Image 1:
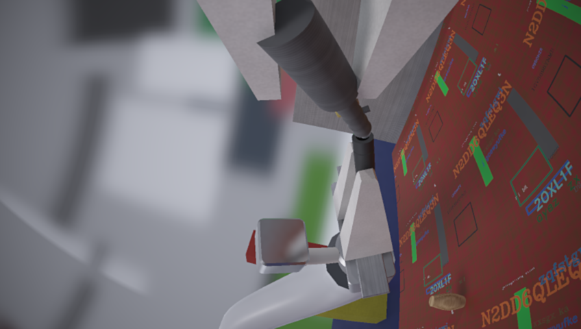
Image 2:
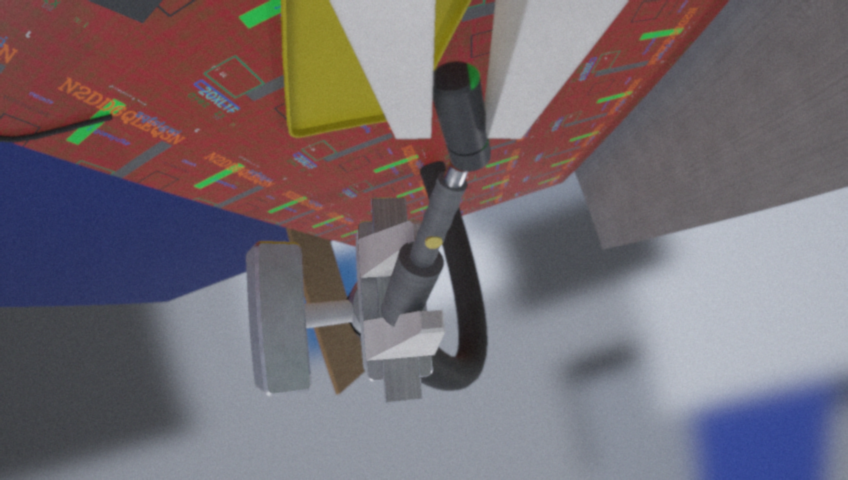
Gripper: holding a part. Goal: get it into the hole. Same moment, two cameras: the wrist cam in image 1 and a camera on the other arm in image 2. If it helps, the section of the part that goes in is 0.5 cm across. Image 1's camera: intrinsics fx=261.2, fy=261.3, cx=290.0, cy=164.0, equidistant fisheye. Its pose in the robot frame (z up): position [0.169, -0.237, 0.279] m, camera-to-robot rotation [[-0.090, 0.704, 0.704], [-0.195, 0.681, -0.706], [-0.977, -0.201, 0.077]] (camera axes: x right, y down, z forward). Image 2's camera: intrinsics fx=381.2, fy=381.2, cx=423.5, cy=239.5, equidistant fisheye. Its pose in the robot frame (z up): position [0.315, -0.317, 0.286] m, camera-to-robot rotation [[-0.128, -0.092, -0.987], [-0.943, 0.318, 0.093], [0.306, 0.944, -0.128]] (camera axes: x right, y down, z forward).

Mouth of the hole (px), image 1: x=362, y=136
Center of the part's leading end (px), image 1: x=364, y=132
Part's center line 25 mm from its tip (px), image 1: x=346, y=104
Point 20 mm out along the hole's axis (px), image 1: x=358, y=94
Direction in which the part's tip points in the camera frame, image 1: [0.48, 0.25, 0.84]
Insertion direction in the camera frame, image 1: [0.24, 0.73, 0.64]
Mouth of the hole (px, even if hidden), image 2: x=470, y=154
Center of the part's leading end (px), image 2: x=458, y=165
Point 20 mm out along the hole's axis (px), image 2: x=479, y=198
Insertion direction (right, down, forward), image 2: [-0.22, -0.40, -0.89]
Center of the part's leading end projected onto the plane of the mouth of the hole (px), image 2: x=456, y=155
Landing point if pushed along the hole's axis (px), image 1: x=365, y=140
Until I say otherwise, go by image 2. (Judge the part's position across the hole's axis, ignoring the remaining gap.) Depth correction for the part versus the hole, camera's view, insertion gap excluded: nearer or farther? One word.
nearer
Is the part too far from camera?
Yes
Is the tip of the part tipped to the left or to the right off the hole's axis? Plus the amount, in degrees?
29° right
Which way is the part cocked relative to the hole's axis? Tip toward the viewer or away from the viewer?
Away
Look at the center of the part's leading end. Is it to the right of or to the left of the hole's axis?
Left
